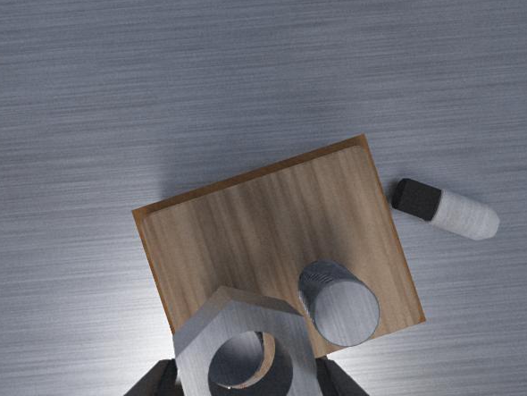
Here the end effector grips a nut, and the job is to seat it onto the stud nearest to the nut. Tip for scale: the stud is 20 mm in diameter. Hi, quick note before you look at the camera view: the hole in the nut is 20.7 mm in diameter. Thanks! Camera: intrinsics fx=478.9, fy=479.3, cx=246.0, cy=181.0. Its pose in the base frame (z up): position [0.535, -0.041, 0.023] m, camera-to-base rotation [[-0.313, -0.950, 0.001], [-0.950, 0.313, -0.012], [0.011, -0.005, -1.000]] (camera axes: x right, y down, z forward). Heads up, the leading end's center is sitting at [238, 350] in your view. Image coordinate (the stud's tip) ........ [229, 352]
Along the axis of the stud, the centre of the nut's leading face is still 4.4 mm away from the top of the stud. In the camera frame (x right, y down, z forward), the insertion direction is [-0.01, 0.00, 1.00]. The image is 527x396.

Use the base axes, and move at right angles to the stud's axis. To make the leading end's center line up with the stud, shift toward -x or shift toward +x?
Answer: -x

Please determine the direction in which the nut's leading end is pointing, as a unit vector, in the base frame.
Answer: [0.06, 0.18, -0.98]

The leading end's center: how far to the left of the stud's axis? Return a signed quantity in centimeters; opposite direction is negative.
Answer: -0.23

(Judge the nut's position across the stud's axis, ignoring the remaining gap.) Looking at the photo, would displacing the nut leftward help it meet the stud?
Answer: Yes

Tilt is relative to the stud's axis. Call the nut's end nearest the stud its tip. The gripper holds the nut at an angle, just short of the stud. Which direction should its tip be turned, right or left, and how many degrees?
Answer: Right, 11 degrees

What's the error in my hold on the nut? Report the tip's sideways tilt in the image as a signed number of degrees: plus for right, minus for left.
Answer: -11°

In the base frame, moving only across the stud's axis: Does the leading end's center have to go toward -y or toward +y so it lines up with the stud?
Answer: +y

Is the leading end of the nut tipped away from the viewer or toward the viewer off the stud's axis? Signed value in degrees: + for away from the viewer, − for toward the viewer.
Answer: +1

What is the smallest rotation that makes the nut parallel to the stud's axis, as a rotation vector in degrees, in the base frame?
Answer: [-10, 3, 0]

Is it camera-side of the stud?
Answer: Yes.

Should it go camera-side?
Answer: No.
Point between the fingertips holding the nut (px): [246, 366]
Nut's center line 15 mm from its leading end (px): [249, 371]
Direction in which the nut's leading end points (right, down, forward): [-0.20, 0.01, 0.98]
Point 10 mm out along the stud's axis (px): [228, 366]
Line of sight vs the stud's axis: 19°
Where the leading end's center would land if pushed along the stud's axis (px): [238, 344]
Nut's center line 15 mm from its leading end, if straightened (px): [237, 372]
